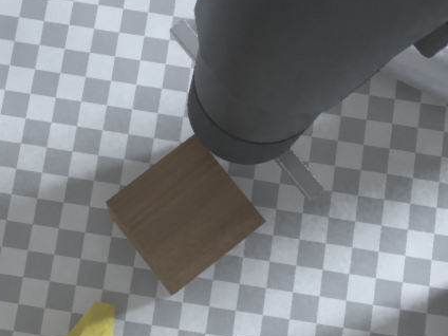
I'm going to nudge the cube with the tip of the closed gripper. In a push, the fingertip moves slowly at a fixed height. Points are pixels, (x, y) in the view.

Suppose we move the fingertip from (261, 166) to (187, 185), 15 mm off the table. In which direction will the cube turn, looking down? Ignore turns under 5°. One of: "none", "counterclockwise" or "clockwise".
counterclockwise
